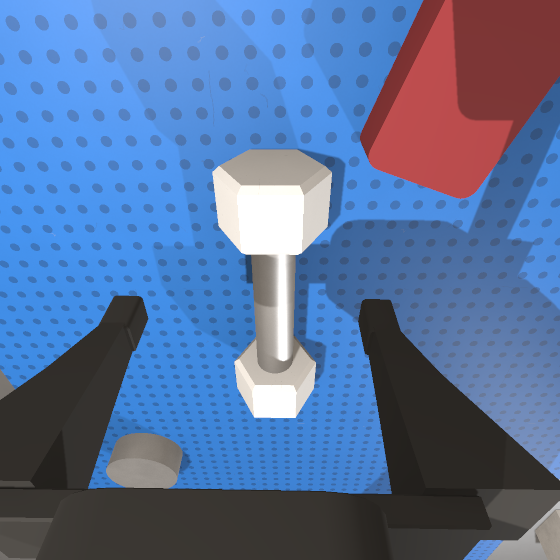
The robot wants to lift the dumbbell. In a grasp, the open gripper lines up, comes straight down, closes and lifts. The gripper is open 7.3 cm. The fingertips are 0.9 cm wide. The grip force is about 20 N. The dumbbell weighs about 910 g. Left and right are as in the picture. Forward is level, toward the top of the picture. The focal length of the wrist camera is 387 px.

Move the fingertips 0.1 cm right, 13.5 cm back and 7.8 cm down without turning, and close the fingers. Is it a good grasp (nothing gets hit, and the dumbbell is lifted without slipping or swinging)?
No

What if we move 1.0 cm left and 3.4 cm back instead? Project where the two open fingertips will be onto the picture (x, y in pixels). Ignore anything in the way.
(140, 370) and (324, 373)

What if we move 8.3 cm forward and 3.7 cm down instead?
(119, 2) and (378, 4)
